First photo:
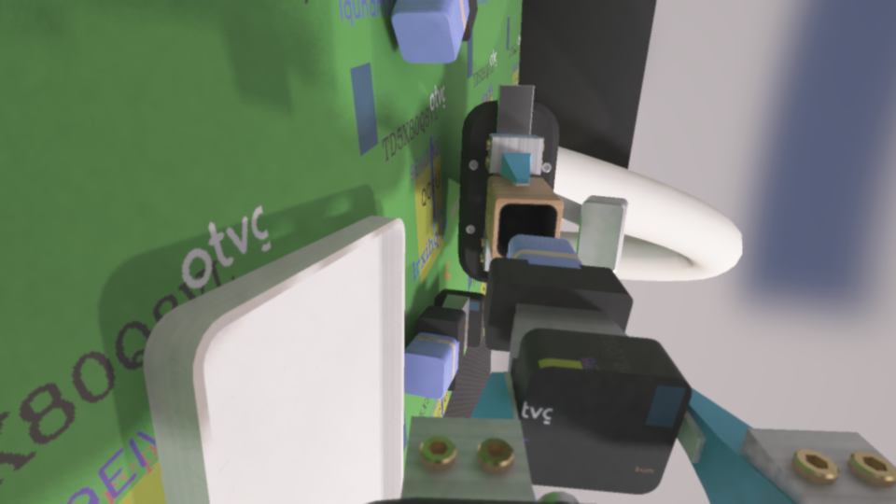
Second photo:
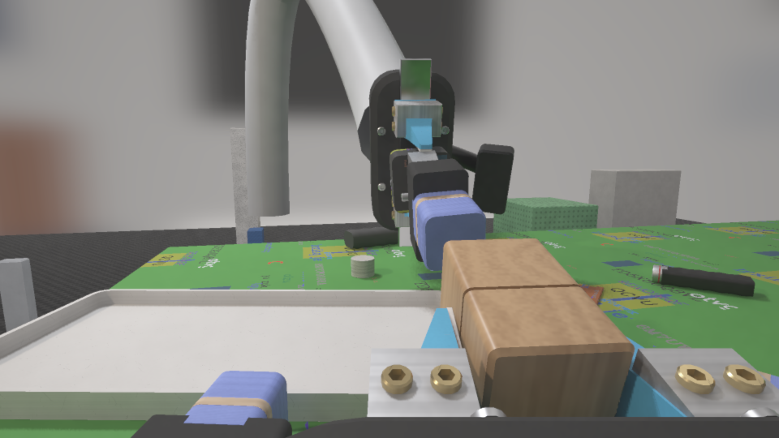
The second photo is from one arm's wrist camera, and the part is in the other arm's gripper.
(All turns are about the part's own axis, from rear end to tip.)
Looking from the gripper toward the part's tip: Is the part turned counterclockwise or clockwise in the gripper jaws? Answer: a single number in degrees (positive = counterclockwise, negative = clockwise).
-4
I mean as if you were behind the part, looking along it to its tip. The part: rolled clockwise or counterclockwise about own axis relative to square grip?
clockwise
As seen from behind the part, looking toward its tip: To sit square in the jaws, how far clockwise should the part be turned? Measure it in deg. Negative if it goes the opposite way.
-4
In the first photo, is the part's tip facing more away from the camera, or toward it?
away
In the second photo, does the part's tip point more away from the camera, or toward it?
toward
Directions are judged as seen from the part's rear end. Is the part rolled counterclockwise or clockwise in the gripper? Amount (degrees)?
4° clockwise
